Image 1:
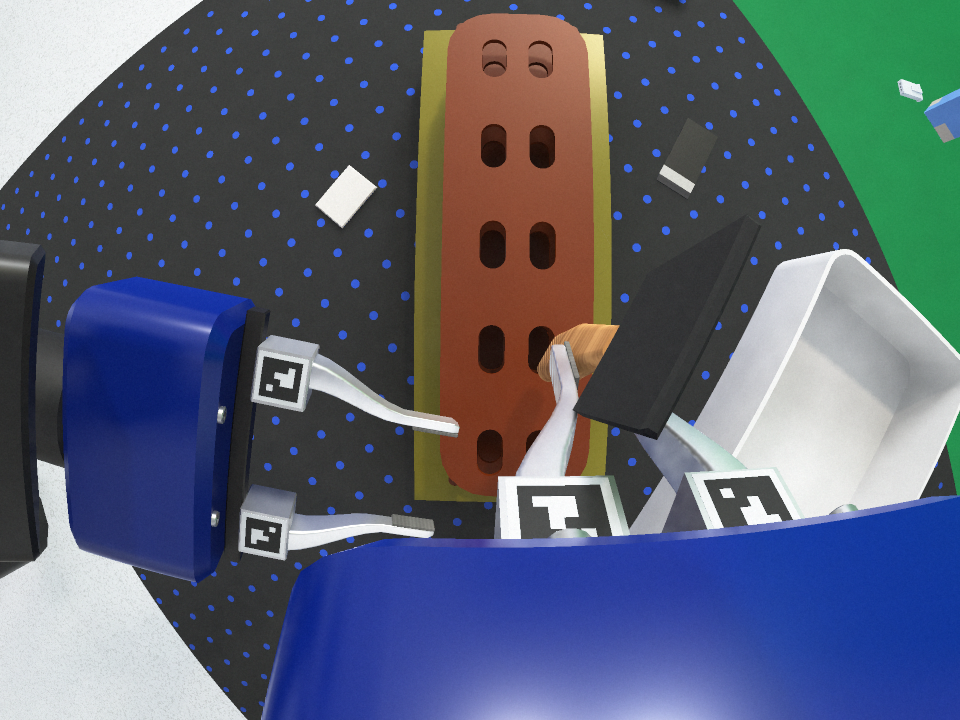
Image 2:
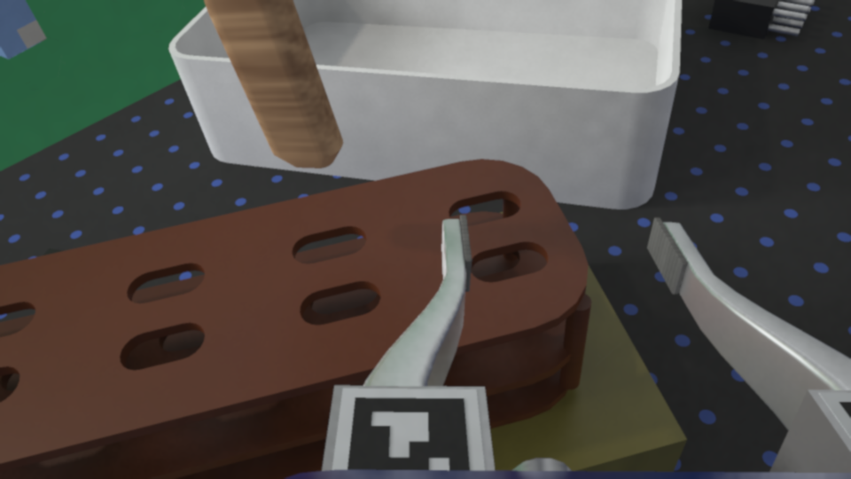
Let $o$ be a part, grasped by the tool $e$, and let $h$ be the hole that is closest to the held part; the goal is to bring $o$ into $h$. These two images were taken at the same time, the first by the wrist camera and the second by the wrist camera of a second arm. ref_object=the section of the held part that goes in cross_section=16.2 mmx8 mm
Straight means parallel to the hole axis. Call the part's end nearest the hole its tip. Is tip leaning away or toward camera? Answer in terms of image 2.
toward

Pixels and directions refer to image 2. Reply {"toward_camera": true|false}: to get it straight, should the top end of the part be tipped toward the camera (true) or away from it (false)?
{"toward_camera": true}

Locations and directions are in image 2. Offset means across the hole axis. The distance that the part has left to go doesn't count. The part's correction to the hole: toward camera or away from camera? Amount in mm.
Toward camera, 1.9 mm.

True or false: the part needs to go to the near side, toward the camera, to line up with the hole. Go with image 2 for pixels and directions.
True

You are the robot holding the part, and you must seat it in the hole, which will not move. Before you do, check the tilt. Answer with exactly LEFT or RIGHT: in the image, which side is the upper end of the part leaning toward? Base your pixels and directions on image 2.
LEFT

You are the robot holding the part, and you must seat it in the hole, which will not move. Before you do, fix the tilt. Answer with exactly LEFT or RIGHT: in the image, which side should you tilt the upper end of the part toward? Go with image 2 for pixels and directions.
RIGHT

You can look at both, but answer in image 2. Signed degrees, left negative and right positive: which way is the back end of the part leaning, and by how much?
-5.6°

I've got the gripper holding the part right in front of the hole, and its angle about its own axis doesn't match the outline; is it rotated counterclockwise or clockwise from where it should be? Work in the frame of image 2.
It's rotated 29.8° clockwise from where it should be.

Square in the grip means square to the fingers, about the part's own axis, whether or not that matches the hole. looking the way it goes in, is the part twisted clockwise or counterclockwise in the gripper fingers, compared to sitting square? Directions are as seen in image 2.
clockwise

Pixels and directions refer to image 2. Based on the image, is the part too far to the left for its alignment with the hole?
No

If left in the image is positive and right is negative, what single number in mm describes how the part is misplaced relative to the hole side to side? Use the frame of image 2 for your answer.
-1.6 mm

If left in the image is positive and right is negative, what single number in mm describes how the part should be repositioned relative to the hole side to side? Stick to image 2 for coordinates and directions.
+1.6 mm
